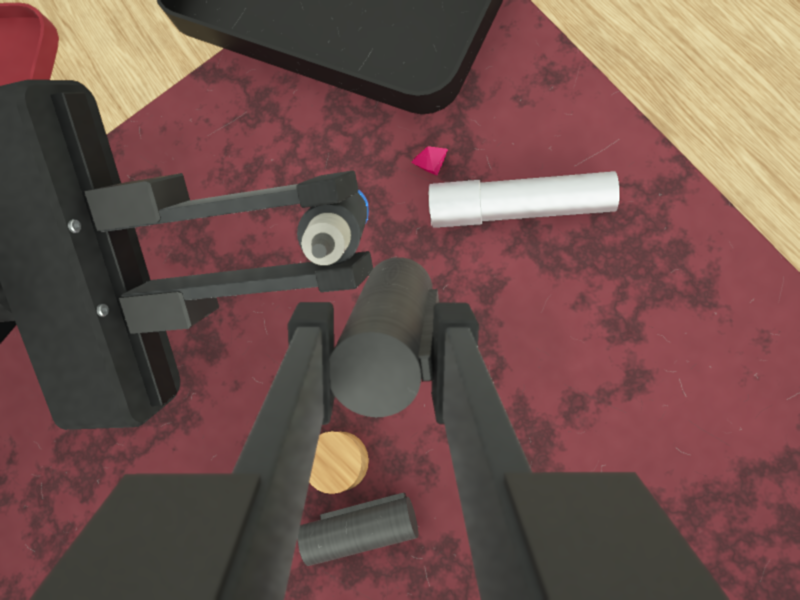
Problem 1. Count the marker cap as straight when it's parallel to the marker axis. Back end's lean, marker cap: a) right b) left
b

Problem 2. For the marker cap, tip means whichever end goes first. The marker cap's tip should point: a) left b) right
a

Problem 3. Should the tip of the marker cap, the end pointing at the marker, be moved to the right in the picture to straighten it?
No

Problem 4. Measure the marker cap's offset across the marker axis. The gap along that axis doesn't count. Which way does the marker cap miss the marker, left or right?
right

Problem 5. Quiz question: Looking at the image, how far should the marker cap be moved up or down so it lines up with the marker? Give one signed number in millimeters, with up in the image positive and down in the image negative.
+9.5 mm

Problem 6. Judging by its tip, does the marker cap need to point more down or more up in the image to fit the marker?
down

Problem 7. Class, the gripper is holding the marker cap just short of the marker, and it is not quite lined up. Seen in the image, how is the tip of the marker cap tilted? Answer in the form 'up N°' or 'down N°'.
up 3°
